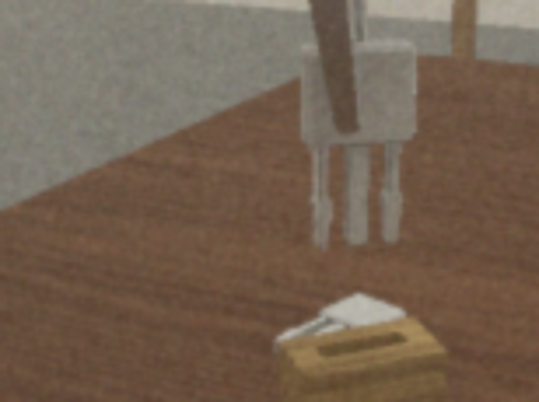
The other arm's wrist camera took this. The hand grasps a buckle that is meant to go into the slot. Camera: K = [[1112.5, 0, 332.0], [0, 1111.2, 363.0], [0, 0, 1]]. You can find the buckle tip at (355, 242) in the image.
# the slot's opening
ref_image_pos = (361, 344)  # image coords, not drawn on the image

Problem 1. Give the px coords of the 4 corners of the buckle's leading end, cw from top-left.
(313, 241), (390, 235), (396, 242), (318, 249)
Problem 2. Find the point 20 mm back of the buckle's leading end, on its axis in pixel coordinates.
(356, 159)
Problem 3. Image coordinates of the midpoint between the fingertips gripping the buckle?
(353, 124)
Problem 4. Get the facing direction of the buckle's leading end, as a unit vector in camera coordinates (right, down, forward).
[-0.01, 0.89, 0.46]
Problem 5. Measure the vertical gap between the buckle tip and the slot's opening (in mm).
26 mm
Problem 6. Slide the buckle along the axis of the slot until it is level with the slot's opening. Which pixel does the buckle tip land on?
(356, 339)
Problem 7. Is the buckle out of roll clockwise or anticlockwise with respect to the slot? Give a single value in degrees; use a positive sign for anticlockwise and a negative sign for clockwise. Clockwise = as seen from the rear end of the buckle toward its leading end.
-5
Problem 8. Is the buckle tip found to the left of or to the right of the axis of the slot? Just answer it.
left
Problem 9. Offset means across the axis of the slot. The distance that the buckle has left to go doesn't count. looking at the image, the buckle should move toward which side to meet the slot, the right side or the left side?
the right side
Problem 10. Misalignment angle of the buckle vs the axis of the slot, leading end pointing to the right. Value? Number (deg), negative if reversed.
-2
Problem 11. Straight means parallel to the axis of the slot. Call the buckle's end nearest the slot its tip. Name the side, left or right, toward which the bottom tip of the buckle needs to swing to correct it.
right
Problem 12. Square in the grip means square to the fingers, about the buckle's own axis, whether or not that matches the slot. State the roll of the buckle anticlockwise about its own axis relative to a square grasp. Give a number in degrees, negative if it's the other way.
24
